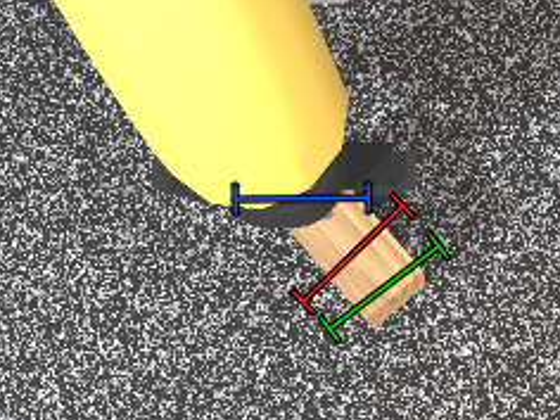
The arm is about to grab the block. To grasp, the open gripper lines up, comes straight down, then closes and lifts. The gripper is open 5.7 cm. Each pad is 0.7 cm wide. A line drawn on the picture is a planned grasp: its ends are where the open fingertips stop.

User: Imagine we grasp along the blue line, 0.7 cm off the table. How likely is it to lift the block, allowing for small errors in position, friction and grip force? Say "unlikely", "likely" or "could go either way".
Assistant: unlikely
